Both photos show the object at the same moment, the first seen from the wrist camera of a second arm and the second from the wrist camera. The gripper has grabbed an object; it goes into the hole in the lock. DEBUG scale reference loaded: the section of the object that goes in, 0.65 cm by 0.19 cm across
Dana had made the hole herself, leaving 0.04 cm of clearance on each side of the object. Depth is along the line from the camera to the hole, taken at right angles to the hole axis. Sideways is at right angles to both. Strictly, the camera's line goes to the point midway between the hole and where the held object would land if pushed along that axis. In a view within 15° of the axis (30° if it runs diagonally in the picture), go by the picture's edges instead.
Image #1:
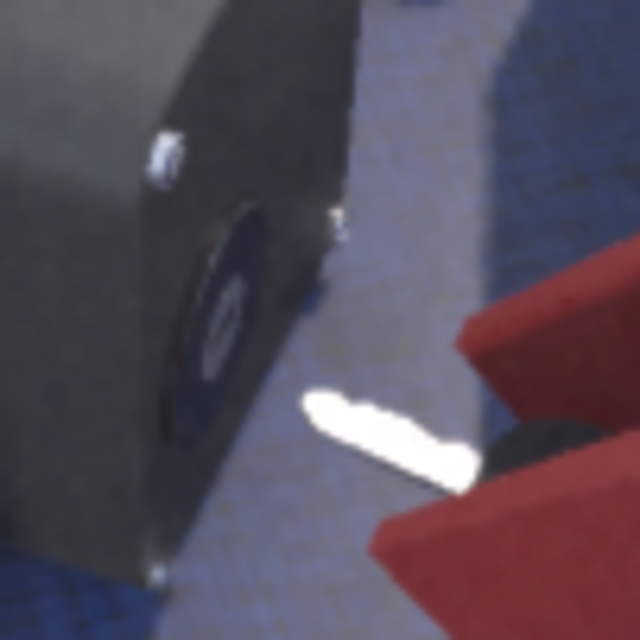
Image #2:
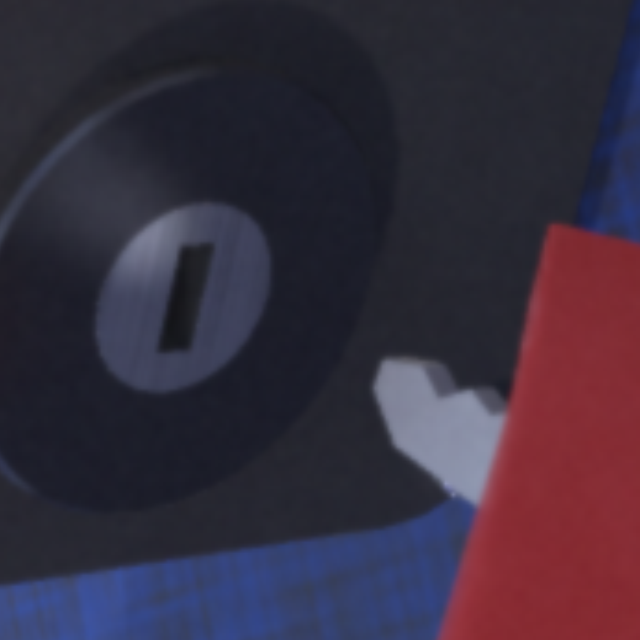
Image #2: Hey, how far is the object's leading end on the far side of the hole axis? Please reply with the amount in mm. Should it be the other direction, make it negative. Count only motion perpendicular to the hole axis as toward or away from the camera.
6.7
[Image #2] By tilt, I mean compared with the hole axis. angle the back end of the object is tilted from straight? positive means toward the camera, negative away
-5.9°
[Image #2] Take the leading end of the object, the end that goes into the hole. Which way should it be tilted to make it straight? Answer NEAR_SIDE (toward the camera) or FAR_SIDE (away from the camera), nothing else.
FAR_SIDE
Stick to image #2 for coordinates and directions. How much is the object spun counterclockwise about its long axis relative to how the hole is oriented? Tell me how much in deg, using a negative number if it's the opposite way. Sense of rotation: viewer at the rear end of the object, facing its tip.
-1.8
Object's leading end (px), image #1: [306, 402]
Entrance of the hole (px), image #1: [222, 328]
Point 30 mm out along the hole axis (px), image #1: [463, 405]
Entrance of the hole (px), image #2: [185, 297]
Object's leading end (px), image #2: [389, 372]
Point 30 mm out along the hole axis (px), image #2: [503, 518]
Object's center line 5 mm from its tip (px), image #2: [445, 412]
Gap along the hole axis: 11.1 mm
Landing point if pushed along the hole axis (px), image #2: [280, 299]
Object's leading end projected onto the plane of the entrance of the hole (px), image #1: [219, 374]
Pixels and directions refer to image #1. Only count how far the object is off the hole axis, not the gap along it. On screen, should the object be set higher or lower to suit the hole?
higher
